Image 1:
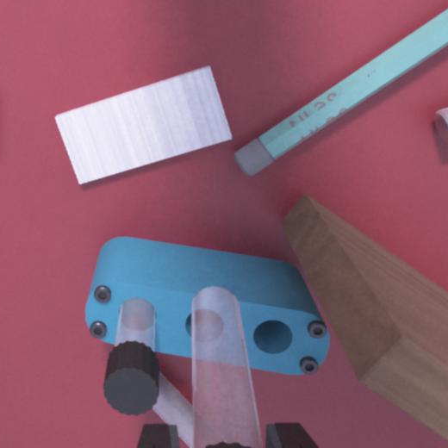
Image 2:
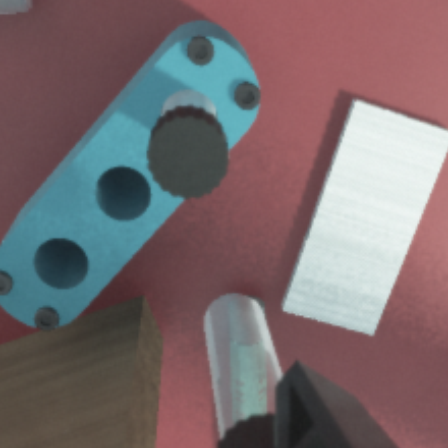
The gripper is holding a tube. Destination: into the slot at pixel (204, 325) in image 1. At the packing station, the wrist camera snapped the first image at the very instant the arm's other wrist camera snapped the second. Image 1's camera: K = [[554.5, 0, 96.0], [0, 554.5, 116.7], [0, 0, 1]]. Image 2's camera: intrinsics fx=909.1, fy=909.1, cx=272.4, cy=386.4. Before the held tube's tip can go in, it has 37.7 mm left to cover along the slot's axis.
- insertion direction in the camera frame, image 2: [-0.08, -0.45, 0.89]
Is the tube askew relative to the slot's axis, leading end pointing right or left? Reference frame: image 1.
right
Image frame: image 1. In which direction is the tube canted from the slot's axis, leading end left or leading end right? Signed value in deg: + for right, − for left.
+2
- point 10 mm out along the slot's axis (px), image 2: (120, 205)
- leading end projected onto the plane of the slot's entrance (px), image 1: (205, 245)
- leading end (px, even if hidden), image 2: (233, 320)
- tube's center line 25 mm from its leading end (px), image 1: (220, 362)
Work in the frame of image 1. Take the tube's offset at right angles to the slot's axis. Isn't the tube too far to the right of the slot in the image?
Yes
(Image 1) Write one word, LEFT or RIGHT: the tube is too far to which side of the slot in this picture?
RIGHT
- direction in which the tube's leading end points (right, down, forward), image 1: [0.16, -0.20, 0.97]
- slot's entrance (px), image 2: (123, 193)
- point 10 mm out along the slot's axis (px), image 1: (206, 342)
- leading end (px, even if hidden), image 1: (215, 306)
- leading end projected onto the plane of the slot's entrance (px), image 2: (228, 262)
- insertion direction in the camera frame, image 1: [0.12, -0.22, 0.97]
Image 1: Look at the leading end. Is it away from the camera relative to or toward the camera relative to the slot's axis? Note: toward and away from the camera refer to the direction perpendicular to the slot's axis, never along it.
toward
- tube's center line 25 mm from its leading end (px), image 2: (244, 368)
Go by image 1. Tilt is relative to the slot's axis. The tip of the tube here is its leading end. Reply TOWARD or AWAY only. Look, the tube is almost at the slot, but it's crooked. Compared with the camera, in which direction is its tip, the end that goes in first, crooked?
AWAY
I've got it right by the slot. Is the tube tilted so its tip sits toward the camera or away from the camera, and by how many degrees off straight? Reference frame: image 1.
Tip away from the camera, 2°
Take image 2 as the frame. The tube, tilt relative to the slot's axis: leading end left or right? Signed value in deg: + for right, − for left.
-2
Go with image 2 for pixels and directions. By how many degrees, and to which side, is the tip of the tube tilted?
2° to the left
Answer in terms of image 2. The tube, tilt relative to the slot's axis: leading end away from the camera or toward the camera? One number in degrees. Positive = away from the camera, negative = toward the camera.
+1
